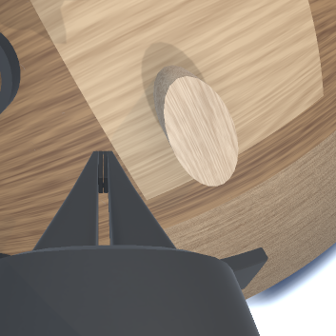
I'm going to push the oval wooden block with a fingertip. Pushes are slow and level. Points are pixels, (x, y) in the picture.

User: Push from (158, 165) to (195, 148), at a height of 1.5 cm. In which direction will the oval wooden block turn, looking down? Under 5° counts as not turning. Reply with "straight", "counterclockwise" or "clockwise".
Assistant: counterclockwise
